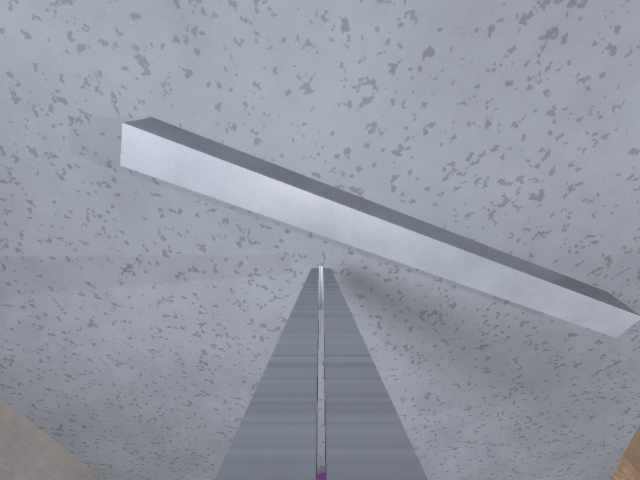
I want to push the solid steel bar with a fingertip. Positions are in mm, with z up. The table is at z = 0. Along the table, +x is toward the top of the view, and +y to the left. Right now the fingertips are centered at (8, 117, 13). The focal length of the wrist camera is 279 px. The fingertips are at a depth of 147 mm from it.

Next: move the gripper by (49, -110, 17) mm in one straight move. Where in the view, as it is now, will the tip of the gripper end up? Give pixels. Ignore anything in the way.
(606, 200)

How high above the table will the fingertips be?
30 mm

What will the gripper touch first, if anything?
The solid steel bar

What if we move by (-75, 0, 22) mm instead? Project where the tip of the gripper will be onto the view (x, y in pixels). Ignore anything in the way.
(320, 402)

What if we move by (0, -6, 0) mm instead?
(331, 276)

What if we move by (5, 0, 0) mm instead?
(321, 268)

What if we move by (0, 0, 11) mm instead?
(321, 289)

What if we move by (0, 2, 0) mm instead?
(316, 276)
